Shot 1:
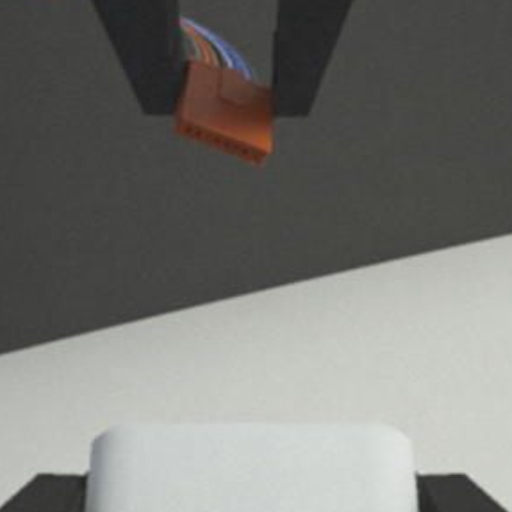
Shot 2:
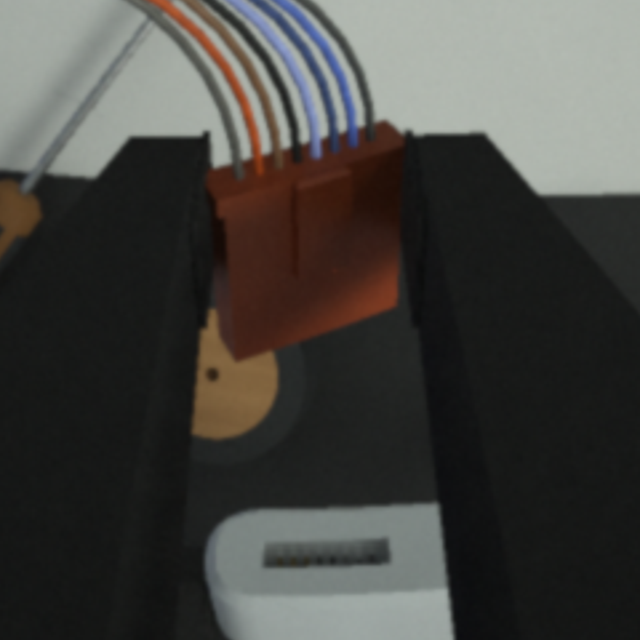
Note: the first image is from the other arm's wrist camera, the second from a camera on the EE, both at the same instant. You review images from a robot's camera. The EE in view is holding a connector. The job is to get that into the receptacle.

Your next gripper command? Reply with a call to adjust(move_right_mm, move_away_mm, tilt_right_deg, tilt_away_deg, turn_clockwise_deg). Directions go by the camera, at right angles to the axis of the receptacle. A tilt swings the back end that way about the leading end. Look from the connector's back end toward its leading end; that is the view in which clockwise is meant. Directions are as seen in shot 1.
adjust(0.7, 3.5, -2, -4, 27)
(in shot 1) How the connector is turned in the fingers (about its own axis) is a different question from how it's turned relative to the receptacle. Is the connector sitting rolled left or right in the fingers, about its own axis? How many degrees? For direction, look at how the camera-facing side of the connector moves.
Right, 27 degrees
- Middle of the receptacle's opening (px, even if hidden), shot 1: x=216, y=442
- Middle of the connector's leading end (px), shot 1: x=222, y=142
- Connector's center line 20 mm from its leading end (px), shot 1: x=227, y=85
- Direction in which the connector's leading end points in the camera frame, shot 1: [-0.03, 0.83, -0.56]
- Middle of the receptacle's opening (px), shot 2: x=325, y=553
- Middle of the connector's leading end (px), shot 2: x=308, y=323
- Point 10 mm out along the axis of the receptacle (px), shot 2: x=324, y=522
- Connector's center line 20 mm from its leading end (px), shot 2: x=307, y=174
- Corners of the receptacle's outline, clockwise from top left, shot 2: x=261, y=541, x=389, y=537, x=390, y=564, x=261, y=567
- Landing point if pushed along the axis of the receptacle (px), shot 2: x=323, y=572
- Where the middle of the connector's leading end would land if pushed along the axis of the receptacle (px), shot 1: x=212, y=433
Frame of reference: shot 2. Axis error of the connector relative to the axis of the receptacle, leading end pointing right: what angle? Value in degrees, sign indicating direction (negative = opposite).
-2
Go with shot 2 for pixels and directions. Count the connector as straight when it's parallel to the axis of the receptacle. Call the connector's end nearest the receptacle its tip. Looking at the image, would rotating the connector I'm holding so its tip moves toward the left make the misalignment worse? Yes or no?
Yes
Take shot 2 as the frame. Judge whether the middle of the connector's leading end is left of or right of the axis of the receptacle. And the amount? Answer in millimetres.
Left, 0.6 mm
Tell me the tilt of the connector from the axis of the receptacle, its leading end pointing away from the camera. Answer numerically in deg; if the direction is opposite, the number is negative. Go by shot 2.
-4
